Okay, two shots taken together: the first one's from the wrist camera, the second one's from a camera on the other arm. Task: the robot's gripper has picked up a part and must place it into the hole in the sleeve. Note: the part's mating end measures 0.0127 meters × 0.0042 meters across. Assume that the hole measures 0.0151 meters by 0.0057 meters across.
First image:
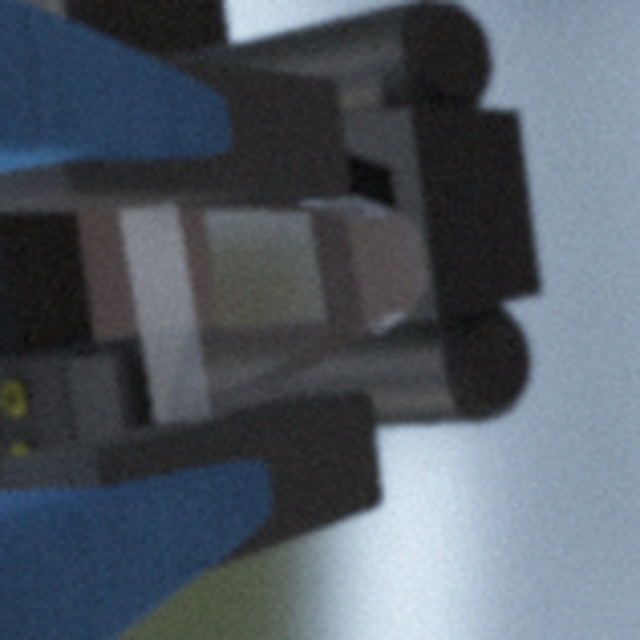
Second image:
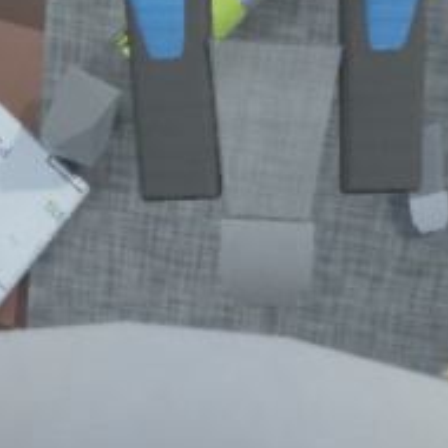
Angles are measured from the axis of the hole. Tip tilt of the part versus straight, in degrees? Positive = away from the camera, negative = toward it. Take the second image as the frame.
+3°
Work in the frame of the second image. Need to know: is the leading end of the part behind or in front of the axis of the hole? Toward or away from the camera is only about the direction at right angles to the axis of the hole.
Behind
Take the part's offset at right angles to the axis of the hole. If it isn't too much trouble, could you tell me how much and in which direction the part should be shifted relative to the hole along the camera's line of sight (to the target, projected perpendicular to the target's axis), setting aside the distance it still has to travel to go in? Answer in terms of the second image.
7.3 mm toward the camera
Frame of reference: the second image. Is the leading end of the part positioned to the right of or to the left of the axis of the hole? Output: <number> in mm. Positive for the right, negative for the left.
4.4
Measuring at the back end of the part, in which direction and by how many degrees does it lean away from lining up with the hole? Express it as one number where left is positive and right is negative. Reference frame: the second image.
-2°
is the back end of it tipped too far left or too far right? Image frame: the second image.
right
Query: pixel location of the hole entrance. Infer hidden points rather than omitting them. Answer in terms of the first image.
(374, 220)
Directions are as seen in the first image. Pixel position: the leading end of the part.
(412, 257)
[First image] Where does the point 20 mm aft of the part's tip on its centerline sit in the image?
(275, 289)
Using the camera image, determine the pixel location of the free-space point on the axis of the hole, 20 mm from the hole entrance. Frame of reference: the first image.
(251, 233)
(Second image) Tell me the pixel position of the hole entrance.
(233, 355)
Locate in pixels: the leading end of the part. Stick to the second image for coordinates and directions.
(264, 302)
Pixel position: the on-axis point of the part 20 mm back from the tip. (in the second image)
(271, 152)
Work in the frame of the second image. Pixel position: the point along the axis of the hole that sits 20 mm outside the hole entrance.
(231, 202)
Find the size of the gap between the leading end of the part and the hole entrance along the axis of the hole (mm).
6.0
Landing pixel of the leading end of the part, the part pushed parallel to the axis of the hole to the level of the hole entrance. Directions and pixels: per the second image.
(264, 343)
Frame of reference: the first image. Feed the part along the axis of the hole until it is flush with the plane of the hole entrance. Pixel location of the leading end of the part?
(444, 252)
